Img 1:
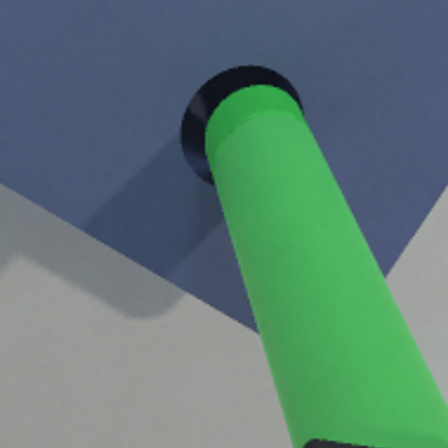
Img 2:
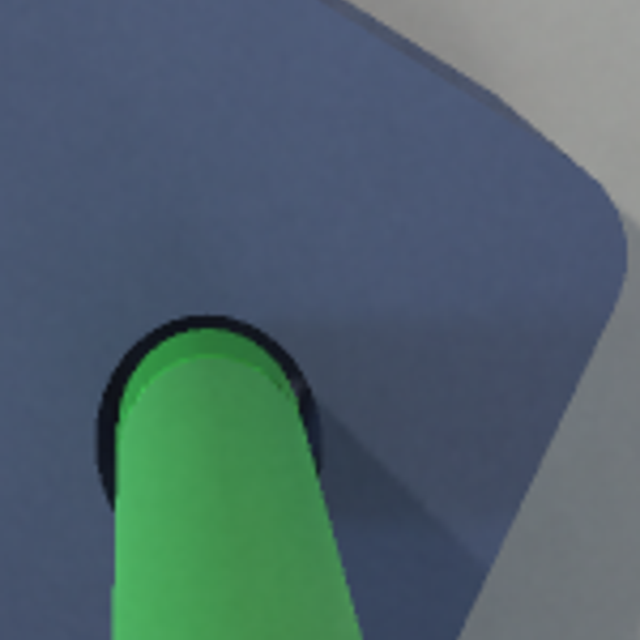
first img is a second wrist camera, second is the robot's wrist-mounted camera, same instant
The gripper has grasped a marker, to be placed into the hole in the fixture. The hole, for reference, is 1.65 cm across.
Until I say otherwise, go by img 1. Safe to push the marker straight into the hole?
Yes. It's lined up and straight, so push it straight in.
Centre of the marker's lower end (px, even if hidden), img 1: (253, 131)
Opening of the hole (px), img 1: (243, 127)
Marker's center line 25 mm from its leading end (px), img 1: (297, 243)
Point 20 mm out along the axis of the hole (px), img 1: (274, 211)
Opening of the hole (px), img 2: (208, 441)
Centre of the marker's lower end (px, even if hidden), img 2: (209, 427)
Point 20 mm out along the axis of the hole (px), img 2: (218, 541)
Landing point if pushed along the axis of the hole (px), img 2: (208, 423)
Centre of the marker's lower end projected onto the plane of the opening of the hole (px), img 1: (251, 127)
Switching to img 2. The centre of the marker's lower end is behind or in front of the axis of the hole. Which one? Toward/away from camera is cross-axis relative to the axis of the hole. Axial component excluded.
In front
